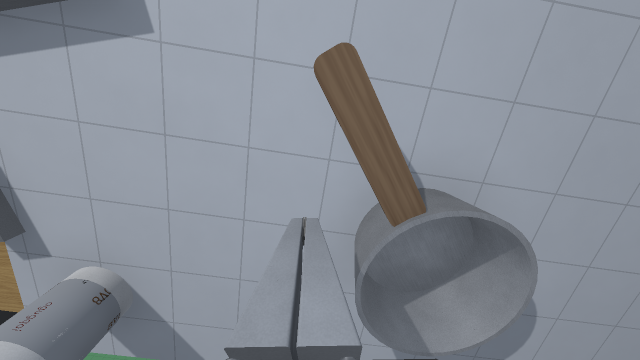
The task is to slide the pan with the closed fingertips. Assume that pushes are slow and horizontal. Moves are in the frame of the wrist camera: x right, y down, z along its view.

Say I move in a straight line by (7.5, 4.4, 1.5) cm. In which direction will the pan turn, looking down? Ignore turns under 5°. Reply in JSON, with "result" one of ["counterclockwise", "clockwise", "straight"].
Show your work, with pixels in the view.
The push goes from (305, 221) to (420, 285).
In the view, it goes mostly right.
The center of mass is at (420, 252). Projected to the push's height, it's at (435, 275).
The push's line passes below the center of mass.
Pushing right, below the center of mass, turns it counterclockwise.
Answer: {"result": "counterclockwise"}

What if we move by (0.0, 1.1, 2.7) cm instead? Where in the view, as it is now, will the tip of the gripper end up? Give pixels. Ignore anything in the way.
(307, 231)

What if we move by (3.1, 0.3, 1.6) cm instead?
(353, 222)
